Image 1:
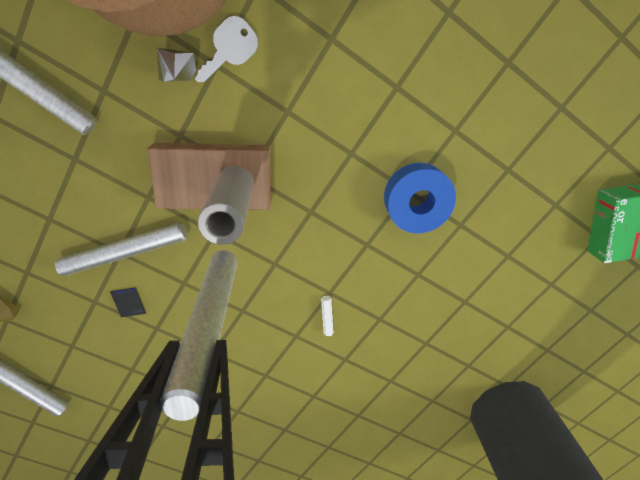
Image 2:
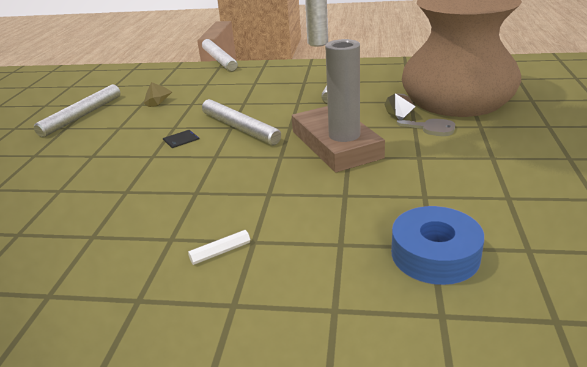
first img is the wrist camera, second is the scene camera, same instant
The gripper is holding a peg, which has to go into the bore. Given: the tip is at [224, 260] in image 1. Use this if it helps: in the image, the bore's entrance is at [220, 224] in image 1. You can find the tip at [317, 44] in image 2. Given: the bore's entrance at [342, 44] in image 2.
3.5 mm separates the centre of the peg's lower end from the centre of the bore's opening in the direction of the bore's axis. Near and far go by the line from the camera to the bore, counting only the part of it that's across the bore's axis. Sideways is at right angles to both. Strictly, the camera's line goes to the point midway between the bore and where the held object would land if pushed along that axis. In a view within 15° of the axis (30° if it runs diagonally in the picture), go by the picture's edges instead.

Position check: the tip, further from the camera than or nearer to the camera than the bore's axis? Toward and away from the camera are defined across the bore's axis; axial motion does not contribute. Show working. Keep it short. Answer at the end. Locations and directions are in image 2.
Image 2: tip at [317, 44], bore at [342, 44]
Image 1: tip at [224, 260], bore at [220, 224]
Let g be the gap along the axis, d the offset away from image 2's camera, and s the offset to the right in image 2
s ≈ -15.1 mm
In image 2 it looks 0.7 mm out along the axis: 0.96 g + 0.29 d + 0.01 s = 0.7
In image 1 it looks 7.5 mm across the axis (right is positive): -1.0 d + 0.09 s = 7.5
Solving: g = 3.6 mm, d = -8.9 mm
So: nearer
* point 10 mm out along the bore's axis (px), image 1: [217, 233]
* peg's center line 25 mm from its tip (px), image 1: [216, 288]
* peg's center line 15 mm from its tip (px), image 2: [316, 18]
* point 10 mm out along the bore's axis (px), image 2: [342, 27]
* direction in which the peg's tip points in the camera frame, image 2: [0.07, 0.85, 0.53]
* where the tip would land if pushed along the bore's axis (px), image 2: [318, 49]
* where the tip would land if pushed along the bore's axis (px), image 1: [225, 257]

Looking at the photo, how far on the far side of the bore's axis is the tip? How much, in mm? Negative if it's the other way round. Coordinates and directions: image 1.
16.0

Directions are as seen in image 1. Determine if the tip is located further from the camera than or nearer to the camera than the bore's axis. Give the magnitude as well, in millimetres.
16.0 mm further
